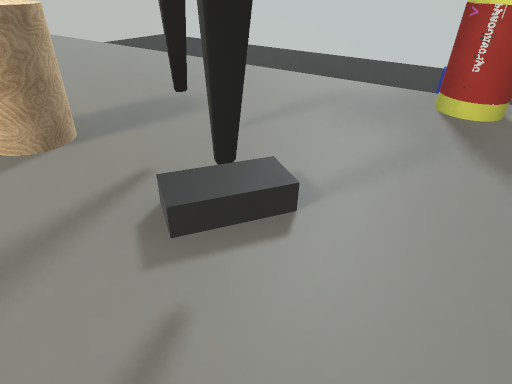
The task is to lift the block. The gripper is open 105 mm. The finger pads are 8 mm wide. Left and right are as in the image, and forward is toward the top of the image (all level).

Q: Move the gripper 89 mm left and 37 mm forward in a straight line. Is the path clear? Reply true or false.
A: true
